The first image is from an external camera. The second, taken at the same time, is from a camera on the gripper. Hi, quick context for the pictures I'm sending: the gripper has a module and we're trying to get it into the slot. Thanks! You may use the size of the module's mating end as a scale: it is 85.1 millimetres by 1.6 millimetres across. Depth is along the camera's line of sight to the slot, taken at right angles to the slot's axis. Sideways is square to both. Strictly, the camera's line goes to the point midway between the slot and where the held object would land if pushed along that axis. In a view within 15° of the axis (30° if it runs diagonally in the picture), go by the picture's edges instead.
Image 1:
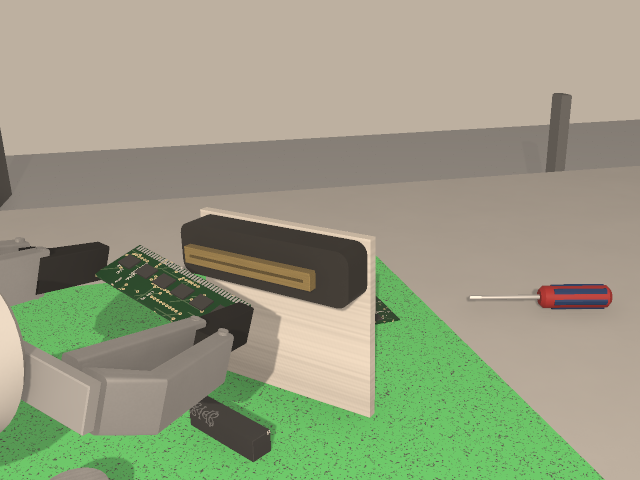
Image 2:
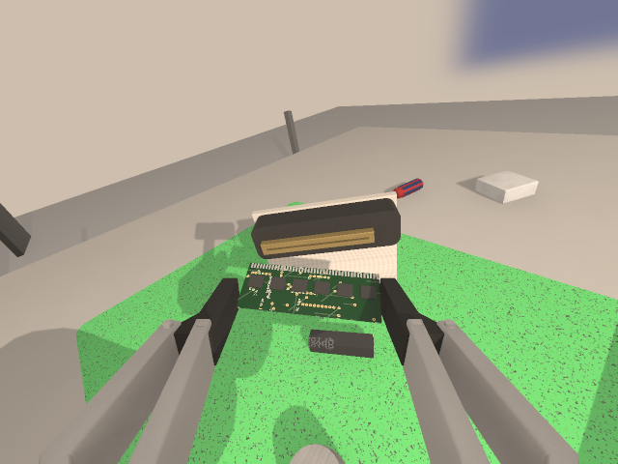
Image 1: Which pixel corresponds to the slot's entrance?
(243, 267)
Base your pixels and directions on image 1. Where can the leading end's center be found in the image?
(192, 273)
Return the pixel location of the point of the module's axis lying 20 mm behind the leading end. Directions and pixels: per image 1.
(164, 293)
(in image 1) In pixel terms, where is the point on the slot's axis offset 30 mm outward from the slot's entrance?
(209, 285)
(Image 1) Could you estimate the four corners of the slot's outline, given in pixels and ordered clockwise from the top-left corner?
(191, 254), (300, 279), (300, 282), (191, 257)
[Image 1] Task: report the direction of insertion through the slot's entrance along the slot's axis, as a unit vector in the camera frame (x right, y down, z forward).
[0.54, -0.29, 0.79]
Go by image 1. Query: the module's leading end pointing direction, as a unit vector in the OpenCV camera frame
[0.61, -0.49, 0.62]
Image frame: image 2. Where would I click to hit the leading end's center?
(312, 268)
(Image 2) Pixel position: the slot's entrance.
(316, 244)
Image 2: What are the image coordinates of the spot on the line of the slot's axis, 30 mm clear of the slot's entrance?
(315, 268)
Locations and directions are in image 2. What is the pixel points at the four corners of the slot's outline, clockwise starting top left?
(268, 248), (366, 237), (366, 239), (269, 250)
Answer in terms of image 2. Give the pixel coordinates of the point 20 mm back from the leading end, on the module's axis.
(309, 296)
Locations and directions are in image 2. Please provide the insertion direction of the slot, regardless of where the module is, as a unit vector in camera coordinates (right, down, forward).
[0.05, -0.55, 0.83]
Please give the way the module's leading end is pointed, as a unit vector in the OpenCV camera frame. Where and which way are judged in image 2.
[0.13, -0.75, 0.65]
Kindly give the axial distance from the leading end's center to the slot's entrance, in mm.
43.5
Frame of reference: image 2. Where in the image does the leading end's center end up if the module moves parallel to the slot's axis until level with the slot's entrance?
(315, 232)
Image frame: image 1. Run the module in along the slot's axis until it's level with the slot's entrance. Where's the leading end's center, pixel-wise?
(243, 249)
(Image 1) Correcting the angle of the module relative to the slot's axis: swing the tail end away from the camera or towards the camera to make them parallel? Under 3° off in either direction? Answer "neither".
towards
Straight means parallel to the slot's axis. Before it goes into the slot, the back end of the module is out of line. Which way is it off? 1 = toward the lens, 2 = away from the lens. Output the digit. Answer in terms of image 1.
2
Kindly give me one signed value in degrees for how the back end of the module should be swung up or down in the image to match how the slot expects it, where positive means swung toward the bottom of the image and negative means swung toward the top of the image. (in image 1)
-9°
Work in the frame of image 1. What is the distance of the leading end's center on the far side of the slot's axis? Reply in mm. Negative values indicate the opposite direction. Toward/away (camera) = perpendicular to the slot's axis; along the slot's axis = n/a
-6.7
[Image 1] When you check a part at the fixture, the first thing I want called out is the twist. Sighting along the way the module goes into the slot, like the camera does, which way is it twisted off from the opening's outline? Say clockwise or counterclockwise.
clockwise
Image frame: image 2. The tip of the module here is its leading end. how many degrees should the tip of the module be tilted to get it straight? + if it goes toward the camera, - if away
-15°
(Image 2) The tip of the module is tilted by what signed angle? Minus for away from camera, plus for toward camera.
+15°
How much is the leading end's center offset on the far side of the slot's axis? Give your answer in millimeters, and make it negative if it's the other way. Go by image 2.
-11.7
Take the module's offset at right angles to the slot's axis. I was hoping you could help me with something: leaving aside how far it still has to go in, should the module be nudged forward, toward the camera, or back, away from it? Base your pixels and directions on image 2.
back
